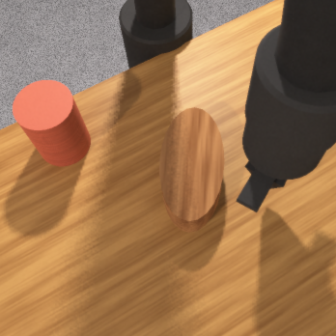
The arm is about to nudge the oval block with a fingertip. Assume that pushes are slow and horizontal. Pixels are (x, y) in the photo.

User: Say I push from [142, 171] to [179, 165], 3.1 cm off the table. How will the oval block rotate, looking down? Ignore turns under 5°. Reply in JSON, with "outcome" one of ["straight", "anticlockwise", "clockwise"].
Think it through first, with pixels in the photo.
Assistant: In the photo, it goes mostly right.
The center of mass is at [192, 168]. Projected to the push's height, it's at [192, 162].
The push's line passes through the center of mass.
Pushing right, through the center of mass, slides it with almost no turn.
Answer: {"outcome": "straight"}
